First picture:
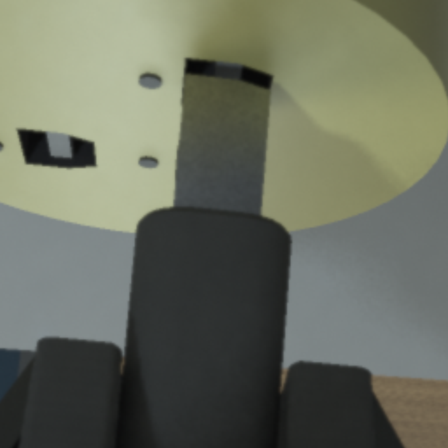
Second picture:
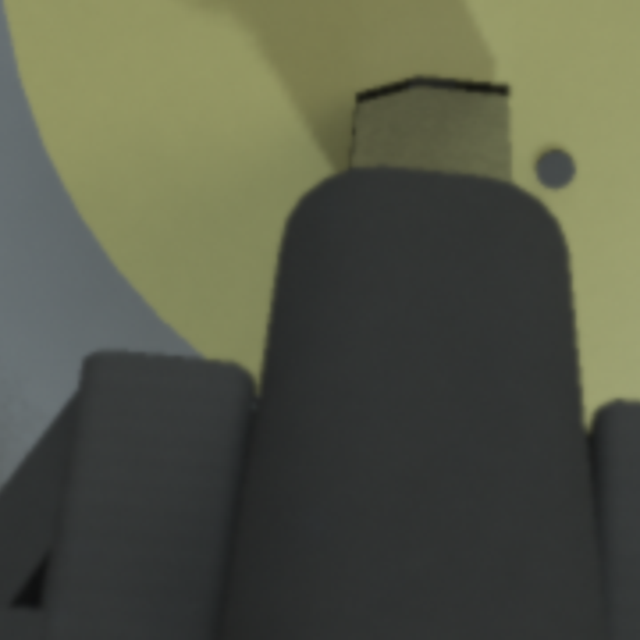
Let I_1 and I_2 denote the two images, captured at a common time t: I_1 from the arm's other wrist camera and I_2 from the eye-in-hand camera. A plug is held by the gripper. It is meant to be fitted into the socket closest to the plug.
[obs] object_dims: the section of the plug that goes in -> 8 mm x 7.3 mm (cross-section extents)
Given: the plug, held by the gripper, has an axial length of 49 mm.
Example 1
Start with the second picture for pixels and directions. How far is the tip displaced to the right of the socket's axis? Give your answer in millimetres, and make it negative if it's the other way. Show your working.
Tip at (425, 161), socket at (425, 154)
Gap along the axis ≈ 1.1 mm
Pushed straight in, it lands at (426, 152)
Its miss has a component of 0.1 px to the right
Scale that way ≈ 19.87 px/mm
Offset = 0.1 / 19.87 = 0.0 mm
=> 0.0
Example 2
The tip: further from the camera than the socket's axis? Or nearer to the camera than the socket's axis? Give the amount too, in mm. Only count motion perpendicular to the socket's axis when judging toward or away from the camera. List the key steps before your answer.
The second picture: tip at (425, 161), socket at (425, 154)
The first picture: tip at (225, 99), socket at (226, 87)
Let g be the gap along the axis, d the offset away from the second picture's camera, and s the offset to the right in the second picture
s ≈ 0.0 mm
In the second picture it looks 0.4 mm out along the axis: 0.41 g + 0.91 d = 0.4
In the first picture it looks 1.0 mm out along the axis: 0.88 g - 0.47 d + 0.02 s = 1.0
Solving: g = 1.1 mm, d = -0.1 mm
=> nearer, 0.1 mm
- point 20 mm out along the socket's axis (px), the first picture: (207, 310)
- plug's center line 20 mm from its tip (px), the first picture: (206, 323)
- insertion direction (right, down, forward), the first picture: [0.08, -0.99, 0.15]
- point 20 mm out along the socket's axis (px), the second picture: (421, 352)
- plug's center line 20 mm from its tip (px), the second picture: (420, 363)
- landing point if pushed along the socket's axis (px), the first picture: (226, 88)
